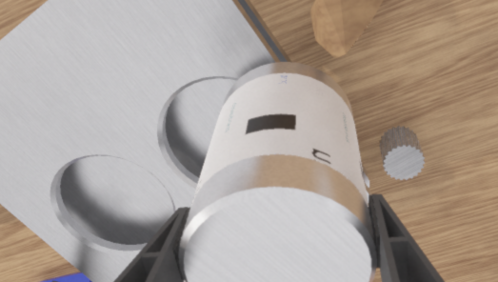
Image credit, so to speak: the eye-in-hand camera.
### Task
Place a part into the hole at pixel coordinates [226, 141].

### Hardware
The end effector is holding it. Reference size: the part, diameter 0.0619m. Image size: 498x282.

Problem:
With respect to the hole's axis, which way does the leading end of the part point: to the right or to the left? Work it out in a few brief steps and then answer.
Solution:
Leading end at (287, 122)
50 mm back along its center line: (283, 185)
If it were straight, that would be at (278, 181)
The difference has a component of 5.7 px to the right
At about 2.6 px/mm, that's 5.7 / 2.6 = 2.2 mm
Its tail end leans asin(2.2 / 50) = 3° that way, so its leading end points to the left
Answer: left

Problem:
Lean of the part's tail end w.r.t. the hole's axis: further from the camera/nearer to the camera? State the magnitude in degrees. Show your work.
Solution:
If it were straight, the part would be seen about 27° from end-on
It's seen about 29° from end-on
Its tail end leans 29 - 27 = 2° further from the camera, so its leading end points nearer to the camera
Answer: further, 2 deg

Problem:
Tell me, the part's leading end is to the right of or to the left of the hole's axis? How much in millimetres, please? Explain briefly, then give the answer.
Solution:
Leading end at (287, 122), hole at (226, 141)
Gap along the axis ≈ 2.6 mm
Pushed straight in, it lands at (287, 120)
Its miss has a component of 53.8 px to the right
Scale that way ≈ 2.08 px/mm
Offset = 53.8 / 2.08 = 25.9 mm
Answer: right, 25.9 mm

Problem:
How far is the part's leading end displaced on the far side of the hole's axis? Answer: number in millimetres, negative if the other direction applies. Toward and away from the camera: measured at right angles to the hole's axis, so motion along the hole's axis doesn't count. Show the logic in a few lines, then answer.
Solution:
Leading end at (287, 122), hole at (226, 141)
Gap along the axis ≈ 2.6 mm
Pushed straight in, it lands at (287, 120)
Its miss has a component of 36.5 px nearer to the camera
Scale that way ≈ 1.82 px/mm
Offset = 36.5 / 1.82 = 20.1 mm
Answer: -20.1
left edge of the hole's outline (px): (161, 125)
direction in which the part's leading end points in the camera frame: [0.01, -0.56, 0.83]
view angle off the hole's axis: 31 deg
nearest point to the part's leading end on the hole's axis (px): (225, 144)
